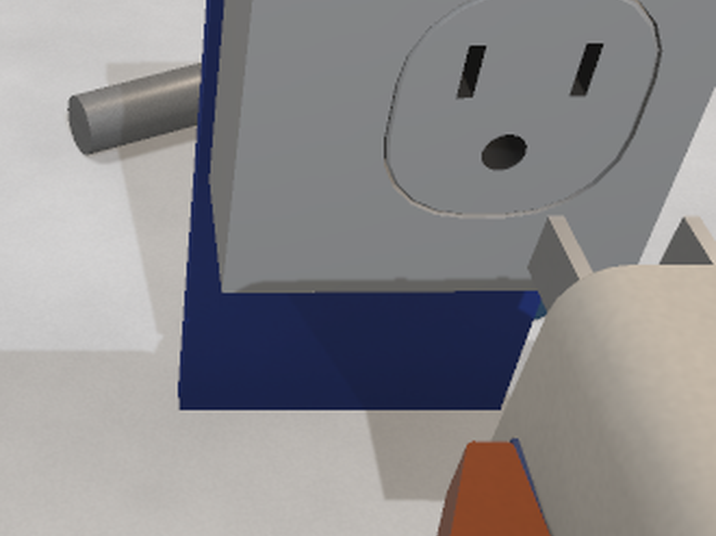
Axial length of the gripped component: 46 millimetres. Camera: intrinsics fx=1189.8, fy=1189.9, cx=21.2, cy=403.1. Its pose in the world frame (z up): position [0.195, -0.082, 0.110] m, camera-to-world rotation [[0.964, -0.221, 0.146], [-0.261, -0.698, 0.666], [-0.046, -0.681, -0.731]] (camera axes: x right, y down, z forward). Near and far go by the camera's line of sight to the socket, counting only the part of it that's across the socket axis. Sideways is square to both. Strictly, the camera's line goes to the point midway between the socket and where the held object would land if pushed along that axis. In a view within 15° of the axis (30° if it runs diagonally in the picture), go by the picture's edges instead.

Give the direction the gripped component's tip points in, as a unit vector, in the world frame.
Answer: [0.25, 0.97, 0.00]
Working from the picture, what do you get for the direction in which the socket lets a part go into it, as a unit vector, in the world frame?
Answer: [0.30, 0.95, 0.00]
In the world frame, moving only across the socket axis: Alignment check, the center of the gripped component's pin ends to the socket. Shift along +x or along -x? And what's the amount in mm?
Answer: 0.1 mm -x
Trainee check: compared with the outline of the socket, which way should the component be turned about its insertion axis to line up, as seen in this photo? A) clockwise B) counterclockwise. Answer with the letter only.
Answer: B
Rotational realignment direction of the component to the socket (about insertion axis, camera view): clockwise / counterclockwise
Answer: counterclockwise
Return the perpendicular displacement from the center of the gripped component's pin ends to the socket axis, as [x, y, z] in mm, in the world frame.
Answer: [-0.1, 0.0, -0.1]
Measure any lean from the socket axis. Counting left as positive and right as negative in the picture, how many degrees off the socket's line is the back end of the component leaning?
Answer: -2°
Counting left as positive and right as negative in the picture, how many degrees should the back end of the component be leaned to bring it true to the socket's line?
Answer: 2°
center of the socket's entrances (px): (516,110)
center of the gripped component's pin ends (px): (591,280)
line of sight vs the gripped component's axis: 47 deg
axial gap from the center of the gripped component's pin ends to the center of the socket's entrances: 29.8 mm
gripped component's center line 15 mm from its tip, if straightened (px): (638,390)
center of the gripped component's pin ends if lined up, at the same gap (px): (590,280)
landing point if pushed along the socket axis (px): (517,109)
